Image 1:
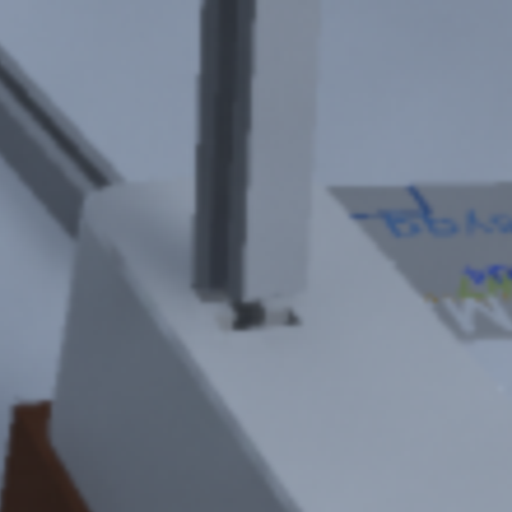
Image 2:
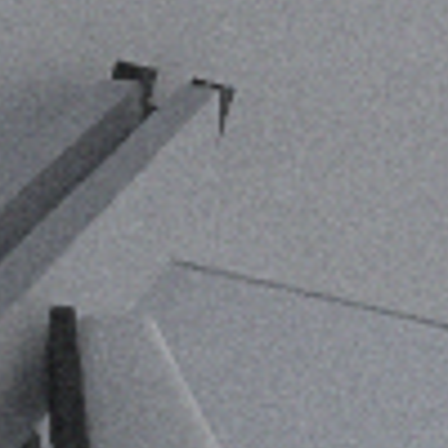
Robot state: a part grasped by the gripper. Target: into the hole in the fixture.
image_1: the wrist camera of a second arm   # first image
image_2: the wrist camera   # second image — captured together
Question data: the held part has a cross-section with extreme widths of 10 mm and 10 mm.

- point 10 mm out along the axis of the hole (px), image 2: (170, 170)
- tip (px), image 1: (248, 291)
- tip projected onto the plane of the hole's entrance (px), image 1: (245, 305)
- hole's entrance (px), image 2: (158, 130)
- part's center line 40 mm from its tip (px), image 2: (26, 277)
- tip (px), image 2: (161, 139)
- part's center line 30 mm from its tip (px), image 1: (259, 45)
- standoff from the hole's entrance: 2.1 mm
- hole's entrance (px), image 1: (246, 305)

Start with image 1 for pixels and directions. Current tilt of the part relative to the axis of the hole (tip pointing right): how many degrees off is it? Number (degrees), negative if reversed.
+9

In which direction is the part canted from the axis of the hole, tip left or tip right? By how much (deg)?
right, 9°

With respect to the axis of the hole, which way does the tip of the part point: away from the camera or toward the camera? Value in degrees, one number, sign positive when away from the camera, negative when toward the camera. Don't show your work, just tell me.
-17
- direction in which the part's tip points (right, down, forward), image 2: [0.32, -0.18, 0.93]

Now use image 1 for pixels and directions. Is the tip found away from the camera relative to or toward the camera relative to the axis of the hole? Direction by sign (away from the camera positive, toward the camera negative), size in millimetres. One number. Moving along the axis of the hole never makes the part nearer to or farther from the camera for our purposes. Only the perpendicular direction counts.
0.0

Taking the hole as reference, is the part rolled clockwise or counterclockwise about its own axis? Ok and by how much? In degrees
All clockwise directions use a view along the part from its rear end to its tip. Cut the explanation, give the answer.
counterclockwise, 14°

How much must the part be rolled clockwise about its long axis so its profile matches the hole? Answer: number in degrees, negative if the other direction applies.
+14
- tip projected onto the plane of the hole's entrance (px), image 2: (158, 130)
